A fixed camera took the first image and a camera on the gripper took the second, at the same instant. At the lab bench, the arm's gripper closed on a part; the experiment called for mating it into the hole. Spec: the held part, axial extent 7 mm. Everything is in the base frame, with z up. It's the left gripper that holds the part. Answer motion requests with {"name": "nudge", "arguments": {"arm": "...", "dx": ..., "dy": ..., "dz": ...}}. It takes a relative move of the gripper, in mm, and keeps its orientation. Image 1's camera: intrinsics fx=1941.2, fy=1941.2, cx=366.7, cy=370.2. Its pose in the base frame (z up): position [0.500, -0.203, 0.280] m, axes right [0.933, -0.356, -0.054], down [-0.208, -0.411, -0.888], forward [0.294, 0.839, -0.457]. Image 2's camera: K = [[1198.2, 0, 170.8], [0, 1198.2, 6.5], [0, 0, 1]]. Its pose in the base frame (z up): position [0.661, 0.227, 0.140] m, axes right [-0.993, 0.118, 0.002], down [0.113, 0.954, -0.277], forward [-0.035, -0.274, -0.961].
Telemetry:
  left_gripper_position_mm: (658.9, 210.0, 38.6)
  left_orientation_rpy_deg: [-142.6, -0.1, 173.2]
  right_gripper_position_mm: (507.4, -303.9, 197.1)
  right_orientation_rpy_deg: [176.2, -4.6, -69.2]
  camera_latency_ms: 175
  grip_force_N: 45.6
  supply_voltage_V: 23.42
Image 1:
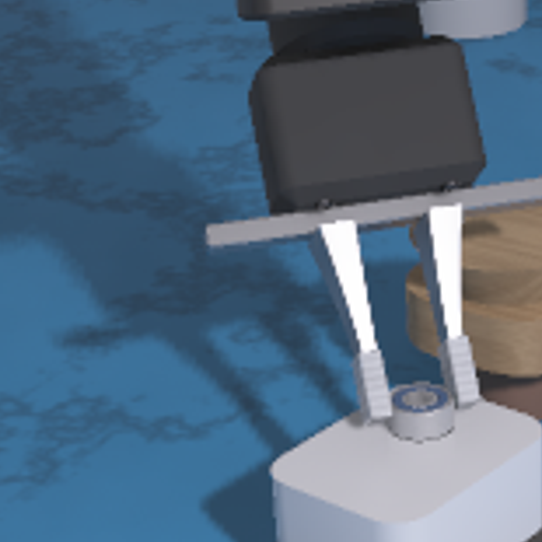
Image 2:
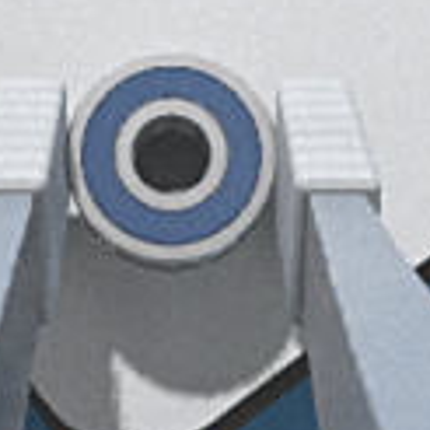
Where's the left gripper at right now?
(658.9, 210.0, 38.6)
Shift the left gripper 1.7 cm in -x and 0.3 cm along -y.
{"name": "nudge", "arguments": {"arm": "left", "dx": -17.0, "dy": -3.0, "dz": 0.0}}
